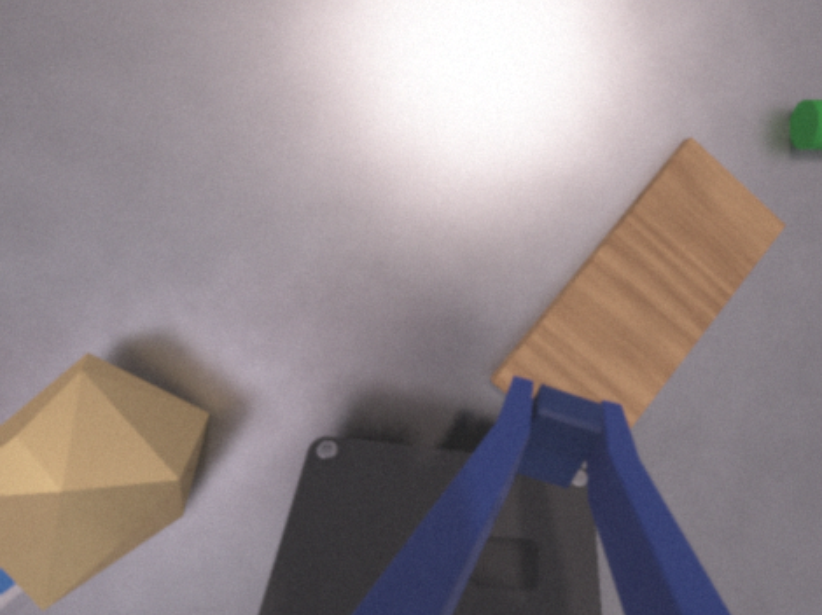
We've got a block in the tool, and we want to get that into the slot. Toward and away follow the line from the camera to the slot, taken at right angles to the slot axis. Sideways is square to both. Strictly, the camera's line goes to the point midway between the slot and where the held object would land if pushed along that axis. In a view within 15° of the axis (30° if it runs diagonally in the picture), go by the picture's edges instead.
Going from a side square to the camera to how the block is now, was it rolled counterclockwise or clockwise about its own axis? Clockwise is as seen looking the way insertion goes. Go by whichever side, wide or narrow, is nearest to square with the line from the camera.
Counterclockwise
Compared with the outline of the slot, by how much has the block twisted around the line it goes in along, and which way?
Clockwise, 8°.
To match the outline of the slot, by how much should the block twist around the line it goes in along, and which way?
Anticlockwise, 8°.
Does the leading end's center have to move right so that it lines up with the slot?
Yes
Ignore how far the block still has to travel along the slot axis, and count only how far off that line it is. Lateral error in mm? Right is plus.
-4.4 mm
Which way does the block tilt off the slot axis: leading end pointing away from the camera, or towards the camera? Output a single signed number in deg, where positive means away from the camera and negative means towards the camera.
-11
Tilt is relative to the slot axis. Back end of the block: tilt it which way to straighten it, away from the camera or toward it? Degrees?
Toward the camera, 11°
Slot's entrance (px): (506, 560)
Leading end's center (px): (537, 465)
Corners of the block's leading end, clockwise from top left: (512, 443), (566, 461), (564, 488), (508, 470)
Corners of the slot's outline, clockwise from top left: (473, 532), (539, 538), (539, 589), (469, 584)
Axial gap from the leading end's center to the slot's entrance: 52.2 mm
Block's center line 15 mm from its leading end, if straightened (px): (556, 431)
